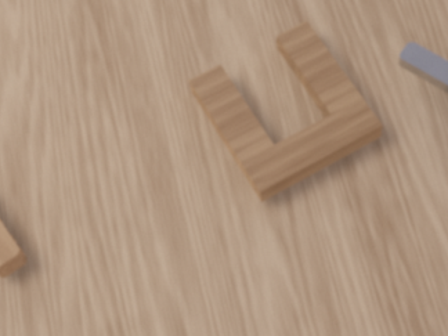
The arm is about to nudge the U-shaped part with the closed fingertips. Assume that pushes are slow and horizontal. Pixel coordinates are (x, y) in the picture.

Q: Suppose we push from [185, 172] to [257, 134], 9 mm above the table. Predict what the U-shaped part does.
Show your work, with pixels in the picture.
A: In the picture, it goes mostly right.
The center of mass is at [289, 115].
The push's line passes through the center of mass.
Pushing right, through the center of mass, slides it with almost no turn.
Answer: It slides along with almost no turn.
